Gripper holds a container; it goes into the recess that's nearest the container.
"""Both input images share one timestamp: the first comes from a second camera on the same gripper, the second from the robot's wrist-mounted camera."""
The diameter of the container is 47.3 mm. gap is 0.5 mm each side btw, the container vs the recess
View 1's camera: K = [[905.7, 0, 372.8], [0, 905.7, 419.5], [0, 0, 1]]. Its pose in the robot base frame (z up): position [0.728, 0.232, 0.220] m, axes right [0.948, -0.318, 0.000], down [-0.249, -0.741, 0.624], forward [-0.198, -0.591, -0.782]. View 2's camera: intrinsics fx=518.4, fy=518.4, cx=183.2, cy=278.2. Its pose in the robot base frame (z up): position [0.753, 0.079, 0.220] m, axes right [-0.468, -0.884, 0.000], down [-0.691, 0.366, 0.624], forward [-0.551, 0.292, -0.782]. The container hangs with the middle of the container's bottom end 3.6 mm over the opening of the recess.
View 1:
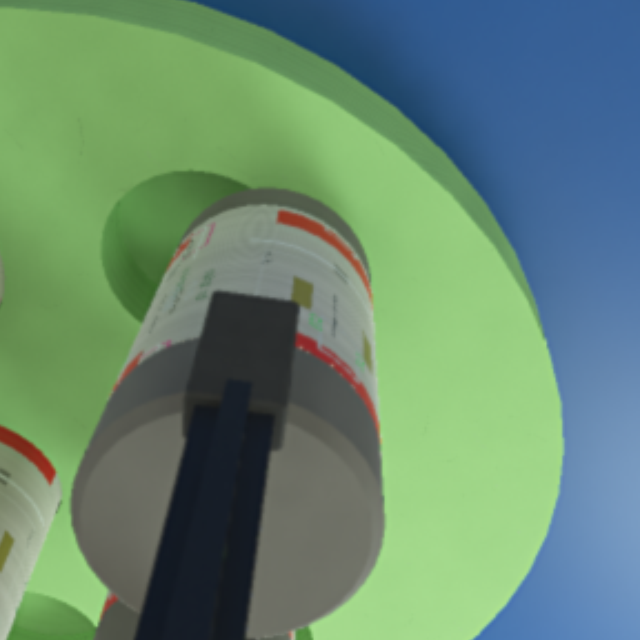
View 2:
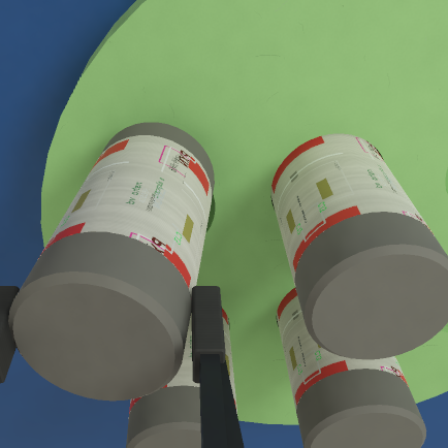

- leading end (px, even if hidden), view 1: [273, 281]
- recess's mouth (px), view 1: [201, 265]
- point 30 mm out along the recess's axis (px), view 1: [181, 333]
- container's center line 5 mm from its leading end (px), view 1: [271, 290]
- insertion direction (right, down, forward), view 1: [0.00, -0.62, 0.78]
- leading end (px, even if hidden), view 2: [157, 176]
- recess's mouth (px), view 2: [159, 209]
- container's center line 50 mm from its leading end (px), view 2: [131, 245]
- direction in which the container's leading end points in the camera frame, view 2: [0.13, -0.62, 0.78]
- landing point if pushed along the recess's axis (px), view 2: [157, 172]
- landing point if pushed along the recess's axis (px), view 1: [274, 274]
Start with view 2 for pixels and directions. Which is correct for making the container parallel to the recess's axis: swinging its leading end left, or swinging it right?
left
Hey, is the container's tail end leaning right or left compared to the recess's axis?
left
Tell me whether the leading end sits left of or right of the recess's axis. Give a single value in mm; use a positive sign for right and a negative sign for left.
-2.1
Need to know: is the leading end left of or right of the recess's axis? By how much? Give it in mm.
left, 2.1 mm
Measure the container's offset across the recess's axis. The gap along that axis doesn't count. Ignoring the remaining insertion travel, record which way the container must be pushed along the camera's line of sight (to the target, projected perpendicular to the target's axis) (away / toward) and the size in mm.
Away, 17.5 mm
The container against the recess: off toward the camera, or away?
toward the camera
